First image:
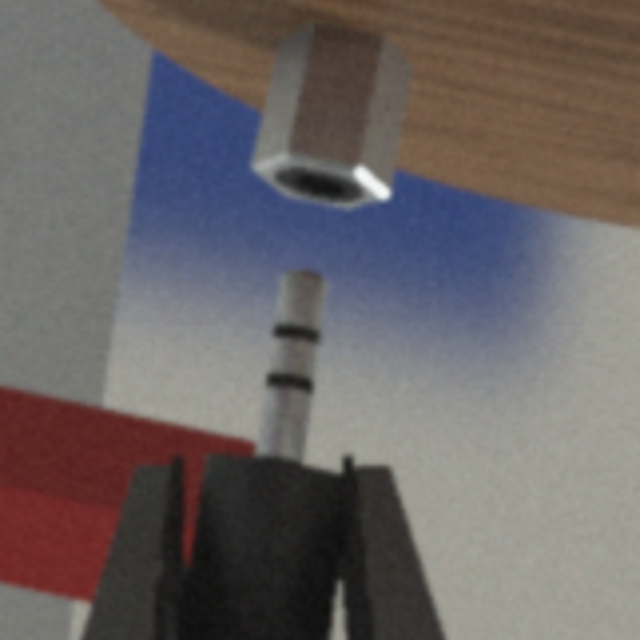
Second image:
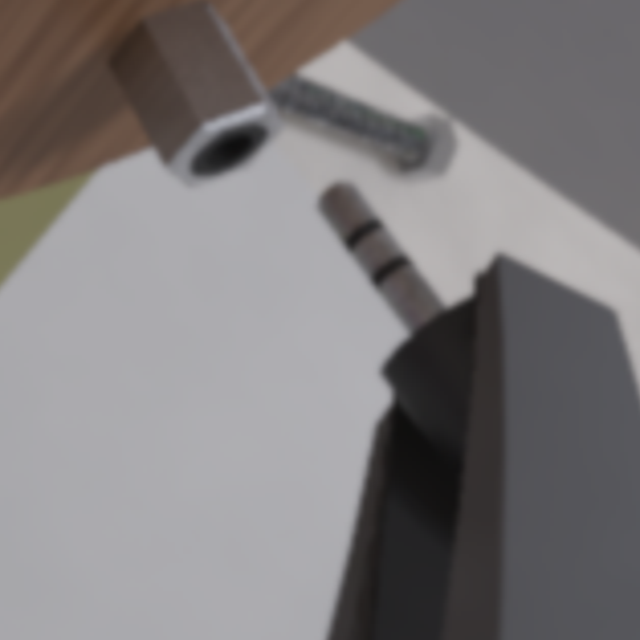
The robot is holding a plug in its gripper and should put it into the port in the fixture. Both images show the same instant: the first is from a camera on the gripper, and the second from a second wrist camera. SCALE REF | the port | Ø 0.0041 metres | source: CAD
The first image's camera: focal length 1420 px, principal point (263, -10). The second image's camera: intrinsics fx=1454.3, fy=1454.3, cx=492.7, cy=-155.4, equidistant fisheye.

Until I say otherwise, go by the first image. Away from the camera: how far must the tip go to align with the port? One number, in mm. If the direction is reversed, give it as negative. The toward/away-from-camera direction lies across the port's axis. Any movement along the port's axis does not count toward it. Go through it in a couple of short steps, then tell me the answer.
The first image: tip at (305, 273), port at (319, 185)
The second image: tip at (331, 191), port at (228, 150)
Let g be the gap along the axis, d the offset away from the first image's camera, and s the offset to the right in the first image
s ≈ 0.3 mm
In the first image it looks 6.7 mm out along the axis: 0.95 g + 0.32 d = 6.7
In the second image it looks 5.2 mm across the axis (right is positive): 0.6 d + 0.8 s = 5.2
Solving: g = 4.3 mm, d = 8.3 mm
Answer: -8.3

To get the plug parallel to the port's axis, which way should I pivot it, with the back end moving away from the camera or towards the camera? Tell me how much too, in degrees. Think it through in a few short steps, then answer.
If it were straight, the plug would be seen about 75° from end-on
It's seen about 77° from end-on
Its back end leans 77 - 75 = 2° away from the camera, so its tip points towards the camera
Answer: 2° towards
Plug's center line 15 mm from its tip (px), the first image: (276, 482)
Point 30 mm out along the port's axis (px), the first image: (227, 638)
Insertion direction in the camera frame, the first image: [0.21, -0.88, 0.43]
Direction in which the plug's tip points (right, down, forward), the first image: [0.15, -0.90, 0.40]
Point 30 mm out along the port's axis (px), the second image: (445, 502)
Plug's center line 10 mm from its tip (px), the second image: (406, 292)
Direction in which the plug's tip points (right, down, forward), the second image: [-0.59, -0.66, 0.46]
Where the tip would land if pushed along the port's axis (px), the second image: (304, 147)
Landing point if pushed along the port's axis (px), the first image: (316, 220)

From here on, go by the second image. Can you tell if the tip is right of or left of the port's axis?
Right

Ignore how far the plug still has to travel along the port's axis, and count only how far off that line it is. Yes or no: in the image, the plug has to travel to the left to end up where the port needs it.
Yes
